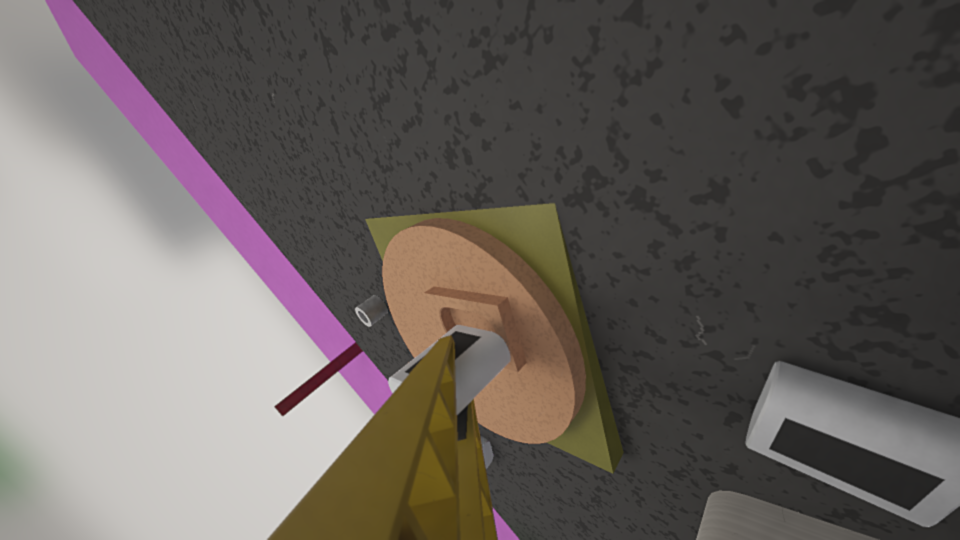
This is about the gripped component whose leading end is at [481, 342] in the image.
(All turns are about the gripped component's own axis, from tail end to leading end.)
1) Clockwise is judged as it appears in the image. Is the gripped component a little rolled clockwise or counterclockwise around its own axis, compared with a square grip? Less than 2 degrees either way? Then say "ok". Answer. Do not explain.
ok
